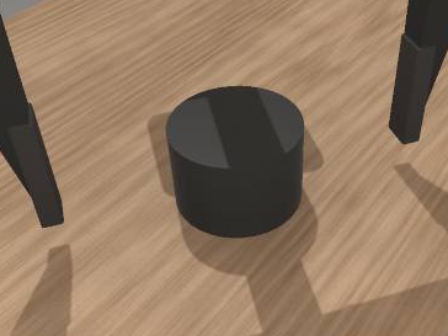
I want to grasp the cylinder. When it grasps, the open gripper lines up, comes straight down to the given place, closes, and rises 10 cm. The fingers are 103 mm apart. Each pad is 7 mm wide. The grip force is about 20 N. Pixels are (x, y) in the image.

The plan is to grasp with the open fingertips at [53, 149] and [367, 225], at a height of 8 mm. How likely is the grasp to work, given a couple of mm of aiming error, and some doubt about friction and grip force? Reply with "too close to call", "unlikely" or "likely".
too close to call
